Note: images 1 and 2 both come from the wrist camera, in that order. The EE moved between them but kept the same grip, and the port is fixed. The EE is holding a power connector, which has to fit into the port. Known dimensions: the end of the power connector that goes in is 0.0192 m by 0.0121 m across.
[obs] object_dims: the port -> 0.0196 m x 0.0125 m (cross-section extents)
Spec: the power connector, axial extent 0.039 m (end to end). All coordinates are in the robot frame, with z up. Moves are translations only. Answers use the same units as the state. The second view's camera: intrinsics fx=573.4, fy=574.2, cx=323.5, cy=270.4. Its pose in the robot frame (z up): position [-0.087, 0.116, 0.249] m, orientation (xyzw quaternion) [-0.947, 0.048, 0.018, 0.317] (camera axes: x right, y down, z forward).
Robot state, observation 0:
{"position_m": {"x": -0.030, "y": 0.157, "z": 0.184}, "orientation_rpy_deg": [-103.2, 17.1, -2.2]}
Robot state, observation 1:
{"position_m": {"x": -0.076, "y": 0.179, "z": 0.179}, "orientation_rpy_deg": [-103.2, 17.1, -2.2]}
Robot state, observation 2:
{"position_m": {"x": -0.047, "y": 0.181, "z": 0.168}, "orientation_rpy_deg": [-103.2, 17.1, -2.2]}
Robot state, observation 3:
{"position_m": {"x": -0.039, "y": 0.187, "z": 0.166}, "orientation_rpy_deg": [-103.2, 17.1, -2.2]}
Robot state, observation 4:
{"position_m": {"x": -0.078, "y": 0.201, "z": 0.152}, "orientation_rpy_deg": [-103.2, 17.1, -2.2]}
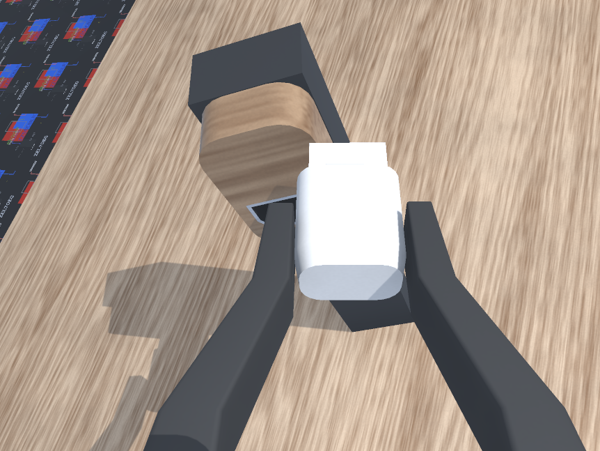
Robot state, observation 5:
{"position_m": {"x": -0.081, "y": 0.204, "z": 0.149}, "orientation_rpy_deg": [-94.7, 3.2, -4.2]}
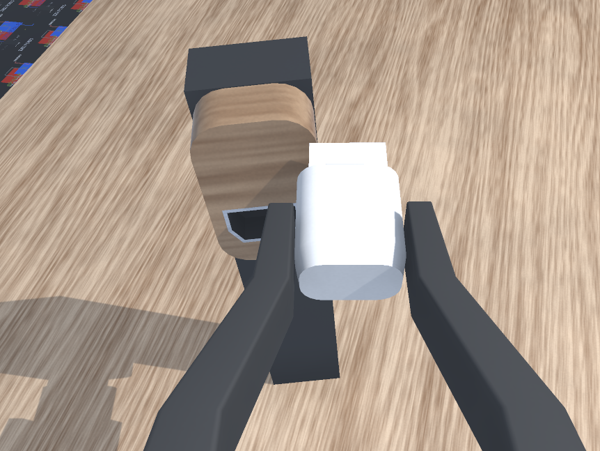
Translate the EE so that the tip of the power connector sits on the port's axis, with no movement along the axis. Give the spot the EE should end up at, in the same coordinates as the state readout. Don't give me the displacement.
{"x": -0.106, "y": 0.204, "z": 0.125}
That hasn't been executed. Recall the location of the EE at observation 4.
{"x": -0.078, "y": 0.201, "z": 0.152}
